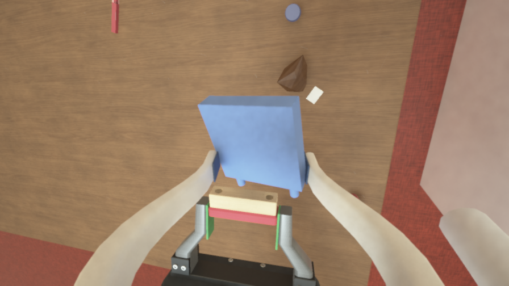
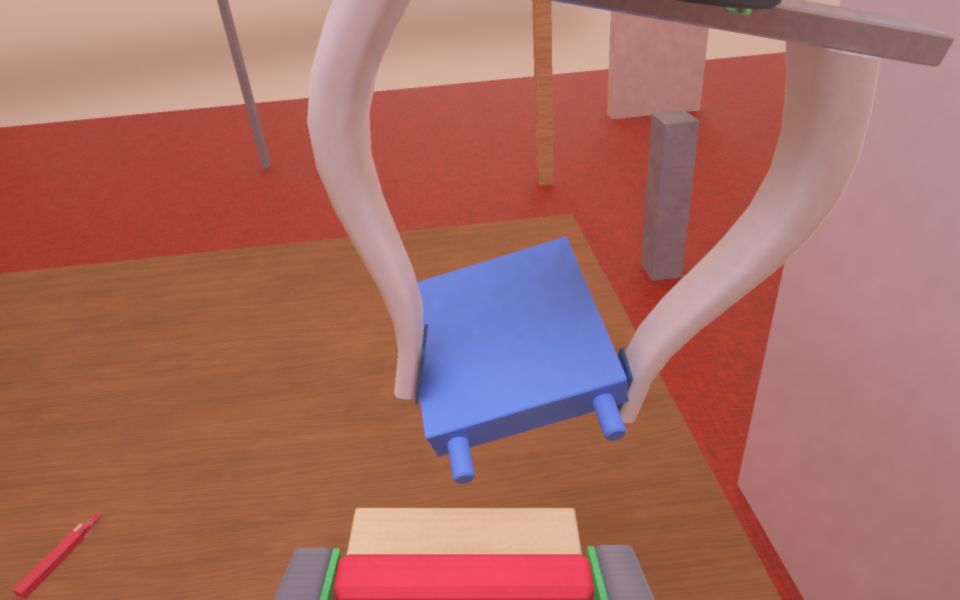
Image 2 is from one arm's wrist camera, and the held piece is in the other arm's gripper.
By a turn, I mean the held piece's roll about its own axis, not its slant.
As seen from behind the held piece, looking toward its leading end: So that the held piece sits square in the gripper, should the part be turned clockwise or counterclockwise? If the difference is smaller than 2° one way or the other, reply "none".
Counterclockwise

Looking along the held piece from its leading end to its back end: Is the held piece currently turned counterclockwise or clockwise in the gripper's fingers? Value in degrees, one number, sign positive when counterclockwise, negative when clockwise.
22.8

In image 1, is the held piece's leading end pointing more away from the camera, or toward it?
Away
